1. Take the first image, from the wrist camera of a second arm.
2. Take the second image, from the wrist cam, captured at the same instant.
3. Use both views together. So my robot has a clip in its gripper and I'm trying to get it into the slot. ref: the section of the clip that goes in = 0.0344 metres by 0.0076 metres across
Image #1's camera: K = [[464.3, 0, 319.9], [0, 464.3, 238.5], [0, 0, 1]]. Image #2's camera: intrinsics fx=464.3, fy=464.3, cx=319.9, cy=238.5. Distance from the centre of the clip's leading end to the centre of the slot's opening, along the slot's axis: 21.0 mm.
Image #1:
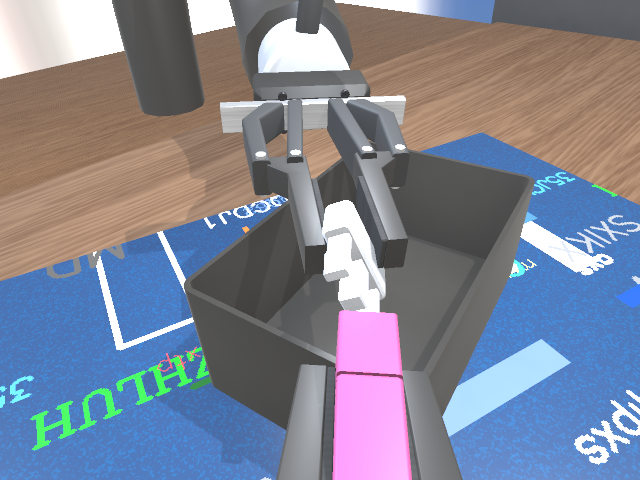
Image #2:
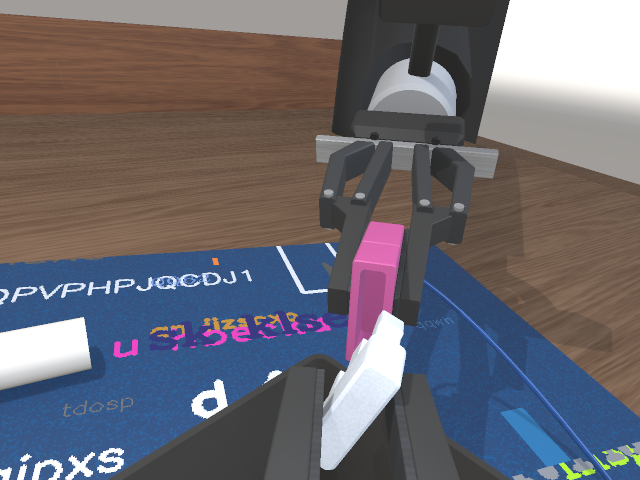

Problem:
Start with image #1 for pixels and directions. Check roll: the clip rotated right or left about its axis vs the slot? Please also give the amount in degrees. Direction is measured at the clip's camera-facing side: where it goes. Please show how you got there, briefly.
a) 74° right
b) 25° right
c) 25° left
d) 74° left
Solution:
Across its leading end, its midline runs from (342, 307) to (364, 302)
Matched to the slot, that would run from (341, 303) to (364, 305)
So it's rolled about 25° left
Final answer: c

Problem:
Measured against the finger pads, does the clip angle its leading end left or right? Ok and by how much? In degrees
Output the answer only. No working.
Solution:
13° left

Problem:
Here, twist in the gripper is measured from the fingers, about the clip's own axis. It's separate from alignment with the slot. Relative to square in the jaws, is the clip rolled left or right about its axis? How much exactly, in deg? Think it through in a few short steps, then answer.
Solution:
Across its leading end, its midline runs from (342, 307) to (364, 302)
Square in the fingers, that would run from (341, 303) to (364, 305)
So it's rolled about 25° left
Final answer: 25° left

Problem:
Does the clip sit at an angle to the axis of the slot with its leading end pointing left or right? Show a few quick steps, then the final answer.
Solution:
Leading end at (352, 304)
30 mm back along its center line: (356, 244)
If it were straight, that would be at (353, 244)
The difference has a component of 3.2 px right
At about 2.7 px/mm, that's 3.2 / 2.7 = 1.2 mm
Its tail end leans asin(1.2 / 30) = 2° that way, so its leading end points left
Final answer: left
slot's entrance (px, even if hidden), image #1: (362, 359)
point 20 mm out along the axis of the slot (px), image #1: (361, 307)
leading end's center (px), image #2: (368, 351)
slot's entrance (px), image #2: (369, 316)
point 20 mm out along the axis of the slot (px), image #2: (360, 347)
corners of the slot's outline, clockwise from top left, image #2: (360, 268), (386, 272), (377, 359), (353, 355)
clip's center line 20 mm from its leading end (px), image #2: (356, 391)
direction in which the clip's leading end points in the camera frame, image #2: [0.27, -0.34, 0.90]
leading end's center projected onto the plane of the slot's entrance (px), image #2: (376, 317)
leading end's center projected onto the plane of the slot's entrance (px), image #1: (352, 359)
